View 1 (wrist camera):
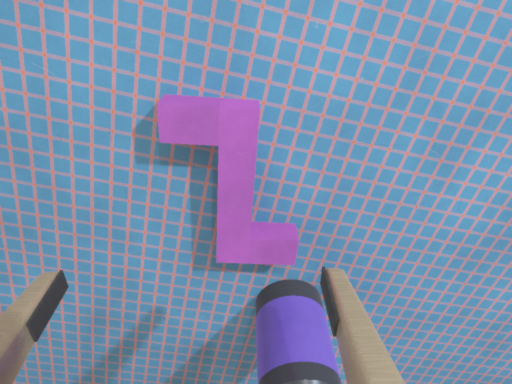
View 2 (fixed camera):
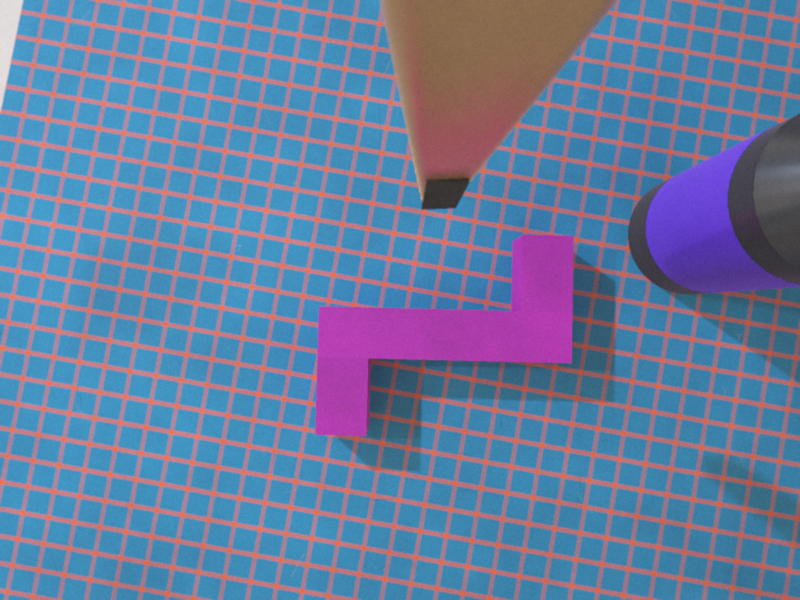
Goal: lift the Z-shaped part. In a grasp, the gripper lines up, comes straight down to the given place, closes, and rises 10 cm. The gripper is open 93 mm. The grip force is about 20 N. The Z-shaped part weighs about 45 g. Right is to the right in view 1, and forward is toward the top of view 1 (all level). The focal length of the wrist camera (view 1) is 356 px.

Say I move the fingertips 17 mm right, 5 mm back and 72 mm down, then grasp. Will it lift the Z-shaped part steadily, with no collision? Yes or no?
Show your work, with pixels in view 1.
Open fingertips: (156, 188) and (326, 187)
Their height above the table: 11 mm
Way in: clear.
The fingers overlap it by 6 mm from their tips.
Width at the pads: 19 mm
Once gripped, the pads press on it head-on.
Weight: about 45 g
Center of mass: (235, 188), 1 mm horizontally from the middle of where it's gripped
The pads can hold that.
Answer: Yes

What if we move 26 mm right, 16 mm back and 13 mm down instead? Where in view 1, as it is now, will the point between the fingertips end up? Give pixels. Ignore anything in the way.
(263, 282)

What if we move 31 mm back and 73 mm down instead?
(214, 226)

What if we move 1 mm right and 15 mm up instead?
(192, 309)

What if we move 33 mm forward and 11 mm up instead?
(180, 221)

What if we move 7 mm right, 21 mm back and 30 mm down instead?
(222, 262)

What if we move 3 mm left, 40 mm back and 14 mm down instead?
(199, 319)
